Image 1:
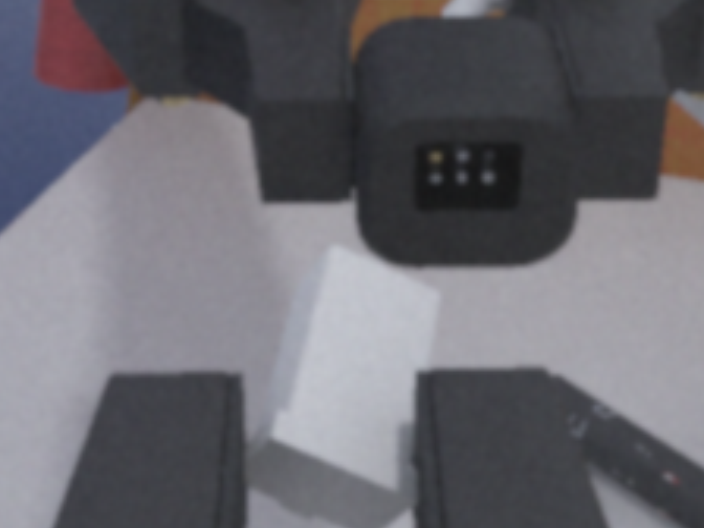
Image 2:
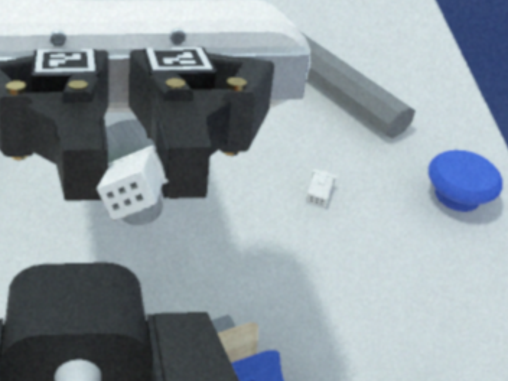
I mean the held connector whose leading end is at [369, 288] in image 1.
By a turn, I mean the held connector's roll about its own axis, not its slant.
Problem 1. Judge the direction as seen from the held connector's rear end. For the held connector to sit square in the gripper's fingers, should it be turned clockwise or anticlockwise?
Anticlockwise
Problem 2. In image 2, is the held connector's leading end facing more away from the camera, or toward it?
Toward
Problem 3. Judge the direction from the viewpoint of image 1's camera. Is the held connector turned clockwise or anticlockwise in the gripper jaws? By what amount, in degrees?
24° clockwise
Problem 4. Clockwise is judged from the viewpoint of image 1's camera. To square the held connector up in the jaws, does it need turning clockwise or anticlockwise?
Anticlockwise
